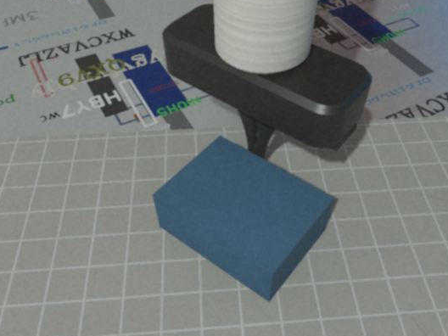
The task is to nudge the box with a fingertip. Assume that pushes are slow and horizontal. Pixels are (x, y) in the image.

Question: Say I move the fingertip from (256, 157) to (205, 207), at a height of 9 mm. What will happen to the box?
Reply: It slides, and turns counterclockwise by about 30° (seen from above).
